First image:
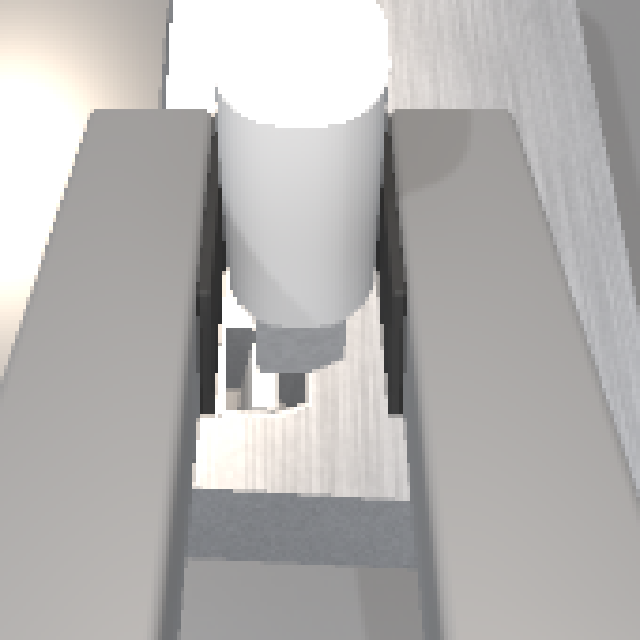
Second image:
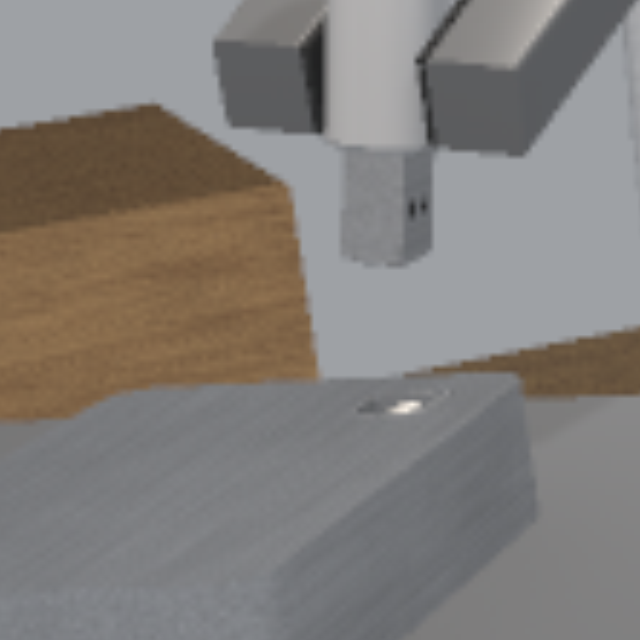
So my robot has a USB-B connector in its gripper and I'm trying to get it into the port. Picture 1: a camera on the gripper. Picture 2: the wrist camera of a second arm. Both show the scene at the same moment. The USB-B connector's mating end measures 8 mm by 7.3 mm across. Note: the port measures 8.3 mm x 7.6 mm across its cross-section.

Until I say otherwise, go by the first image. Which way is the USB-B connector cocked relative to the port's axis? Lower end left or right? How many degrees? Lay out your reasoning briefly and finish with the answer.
Lower end at (301, 329)
30 mm back along its center line: (301, 123)
If it were straight, that would be at (367, 113)
The difference has a component of 61.0 px left
At about 14.1 px/mm, that's 61.0 / 14.1 = 4.3 mm
Its top leans asin(4.3 / 30) = 8° that way, so its lower end points right
Answer: right, 8°

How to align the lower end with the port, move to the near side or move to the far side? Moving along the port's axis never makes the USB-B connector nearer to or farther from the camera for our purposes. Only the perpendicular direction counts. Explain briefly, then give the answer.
The first image: lower end at (301, 329), port at (265, 370)
The second image: lower end at (384, 256), port at (398, 403)
Let g be the gap along the axis, d the offset away from the first image's camera, and s the offset to the right in the first image
s ≈ 1.9 mm
In the first image it looks 4.0 mm out along the axis: 0.49 g + 0.87 d - 0.01 s = 4.0
In the second image it looks 15.1 mm out along the axis: 0.97 g - 0.18 d + 0.15 s = 15.1
Solving: g = 14.6 mm, d = -3.6 mm
Answer: far side

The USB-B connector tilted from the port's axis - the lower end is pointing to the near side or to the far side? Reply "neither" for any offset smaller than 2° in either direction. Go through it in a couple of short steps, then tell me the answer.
If it were straight, the USB-B connector would be seen about 31° from end-on
It's seen about 27° from end-on
Its top leans 31 - 27 = 4° to the near side, so its lower end points to the far side
Answer: far side

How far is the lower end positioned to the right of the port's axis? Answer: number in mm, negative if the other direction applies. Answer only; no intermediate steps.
1.9
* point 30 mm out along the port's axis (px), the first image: (319, 185)
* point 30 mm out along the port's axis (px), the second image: (356, 116)
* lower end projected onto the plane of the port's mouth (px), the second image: (404, 393)
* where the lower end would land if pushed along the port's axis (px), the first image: (275, 410)

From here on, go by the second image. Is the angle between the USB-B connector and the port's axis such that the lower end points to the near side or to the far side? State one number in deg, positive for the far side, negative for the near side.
2
